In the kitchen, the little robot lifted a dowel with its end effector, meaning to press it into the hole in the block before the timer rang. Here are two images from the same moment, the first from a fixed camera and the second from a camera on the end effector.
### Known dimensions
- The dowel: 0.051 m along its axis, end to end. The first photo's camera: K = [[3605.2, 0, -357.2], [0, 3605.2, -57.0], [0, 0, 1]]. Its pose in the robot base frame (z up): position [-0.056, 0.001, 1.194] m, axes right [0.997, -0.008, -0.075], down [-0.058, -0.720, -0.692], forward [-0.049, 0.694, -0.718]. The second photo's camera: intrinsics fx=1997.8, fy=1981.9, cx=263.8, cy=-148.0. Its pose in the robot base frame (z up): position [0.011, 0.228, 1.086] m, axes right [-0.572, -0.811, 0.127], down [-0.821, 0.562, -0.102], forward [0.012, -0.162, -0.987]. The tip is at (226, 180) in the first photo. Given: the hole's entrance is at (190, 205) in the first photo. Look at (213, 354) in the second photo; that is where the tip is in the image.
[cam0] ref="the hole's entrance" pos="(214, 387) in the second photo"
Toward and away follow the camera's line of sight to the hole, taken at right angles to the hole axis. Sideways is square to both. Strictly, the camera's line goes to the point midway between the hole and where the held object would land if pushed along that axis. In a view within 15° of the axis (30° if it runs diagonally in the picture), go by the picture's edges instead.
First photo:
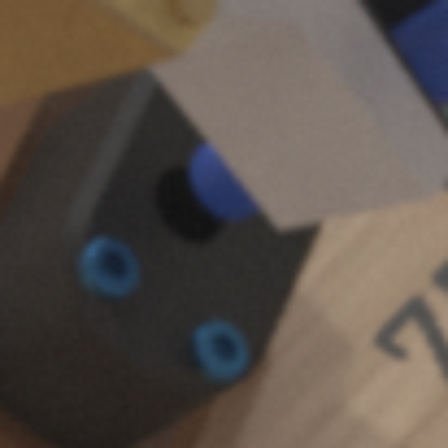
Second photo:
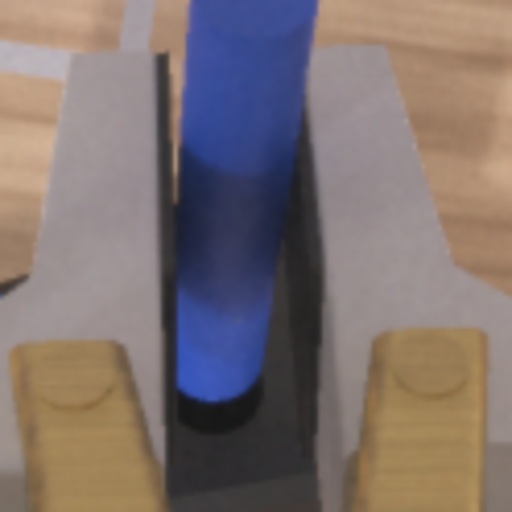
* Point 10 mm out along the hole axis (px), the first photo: (246, 166)
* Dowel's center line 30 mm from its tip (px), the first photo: (409, 71)
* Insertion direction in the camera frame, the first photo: [-0.42, 0.44, 0.79]
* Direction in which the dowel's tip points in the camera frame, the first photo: [-0.42, 0.38, 0.82]
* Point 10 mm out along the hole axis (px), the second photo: (214, 335)
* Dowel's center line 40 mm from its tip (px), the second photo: (244, 80)
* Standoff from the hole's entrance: 6.3 mm
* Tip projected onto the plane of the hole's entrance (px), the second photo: (213, 386)
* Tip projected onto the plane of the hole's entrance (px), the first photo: (191, 205)
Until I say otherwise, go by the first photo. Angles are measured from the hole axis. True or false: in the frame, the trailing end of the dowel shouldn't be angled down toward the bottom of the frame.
True
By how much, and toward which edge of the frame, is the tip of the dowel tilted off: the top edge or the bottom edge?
2.5° toward the top edge
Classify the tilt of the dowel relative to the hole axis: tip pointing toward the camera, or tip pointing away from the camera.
Away
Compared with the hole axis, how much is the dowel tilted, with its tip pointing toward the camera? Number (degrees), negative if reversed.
-2.4
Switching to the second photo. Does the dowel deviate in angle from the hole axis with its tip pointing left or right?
Left
